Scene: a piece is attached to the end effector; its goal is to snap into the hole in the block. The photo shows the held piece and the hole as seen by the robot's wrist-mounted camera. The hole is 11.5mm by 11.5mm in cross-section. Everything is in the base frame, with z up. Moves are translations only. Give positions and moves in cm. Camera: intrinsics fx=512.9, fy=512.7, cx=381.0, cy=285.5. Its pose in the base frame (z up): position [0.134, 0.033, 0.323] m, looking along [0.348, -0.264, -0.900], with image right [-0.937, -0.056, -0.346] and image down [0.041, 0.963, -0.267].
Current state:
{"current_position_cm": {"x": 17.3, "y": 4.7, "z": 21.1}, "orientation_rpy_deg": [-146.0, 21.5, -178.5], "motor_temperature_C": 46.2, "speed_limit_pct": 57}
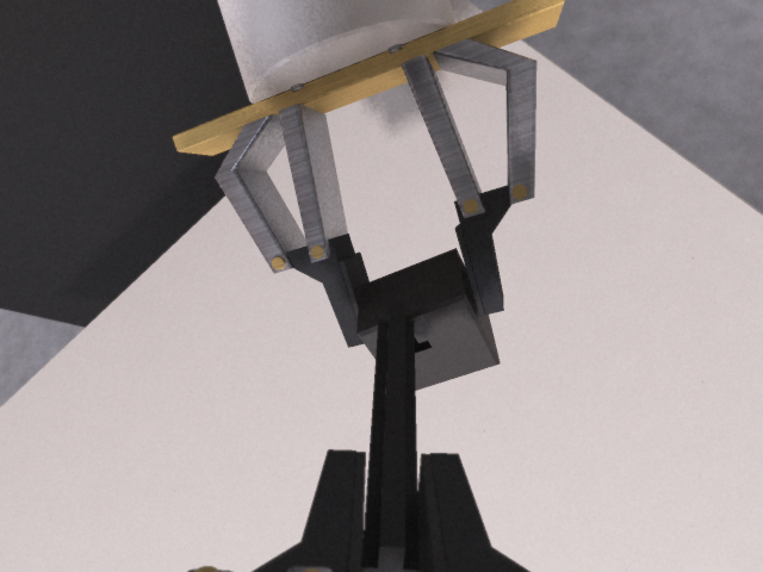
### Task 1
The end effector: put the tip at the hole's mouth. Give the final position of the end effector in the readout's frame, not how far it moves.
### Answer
{"x": 17.2, "y": 5.4, "z": 20.0}
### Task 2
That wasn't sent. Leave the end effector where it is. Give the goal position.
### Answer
{"x": 17.3, "y": 4.7, "z": 21.1}
